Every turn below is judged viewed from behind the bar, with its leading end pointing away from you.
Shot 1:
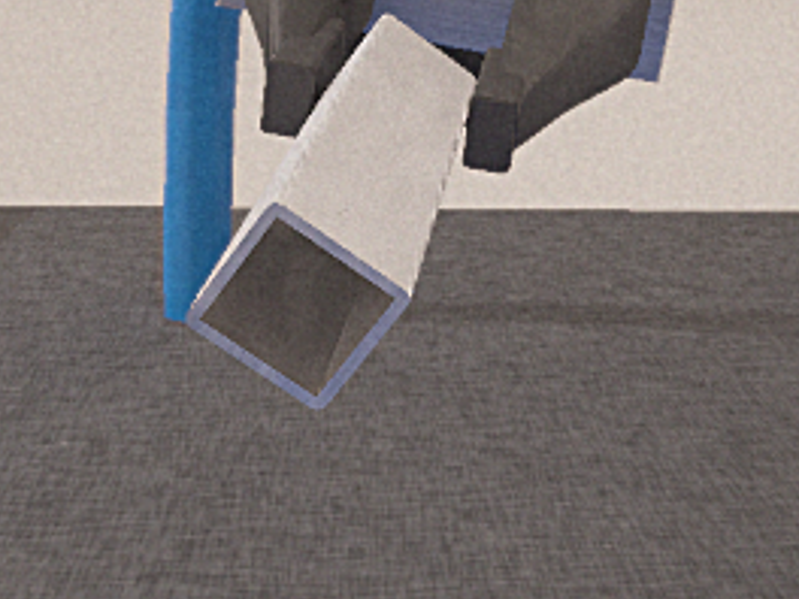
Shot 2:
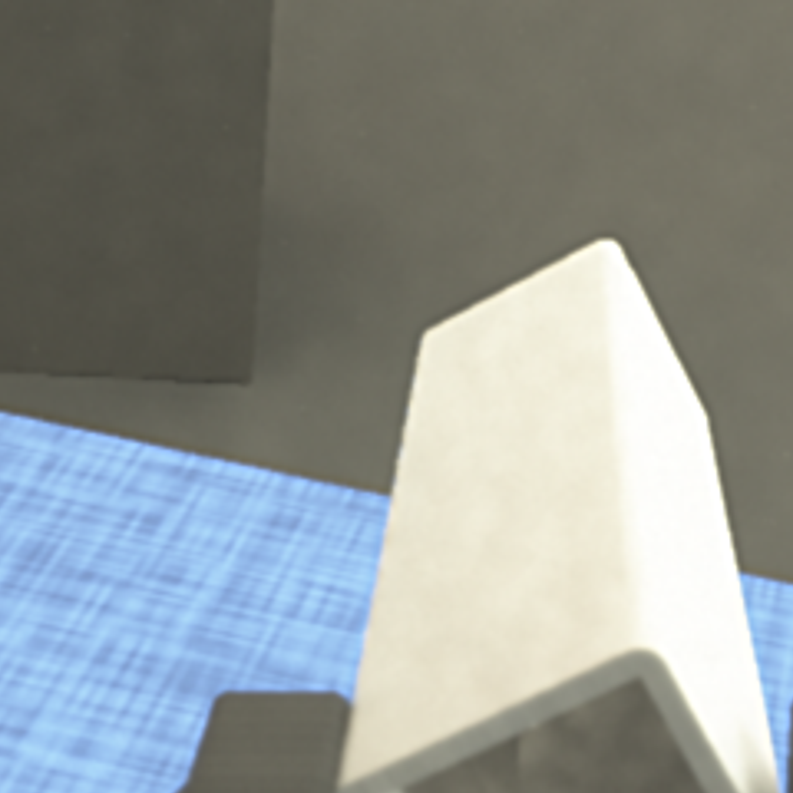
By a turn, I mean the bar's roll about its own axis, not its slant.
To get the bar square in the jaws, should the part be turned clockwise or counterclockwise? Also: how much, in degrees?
28° clockwise

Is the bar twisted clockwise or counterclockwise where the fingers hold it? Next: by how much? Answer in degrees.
28° counterclockwise
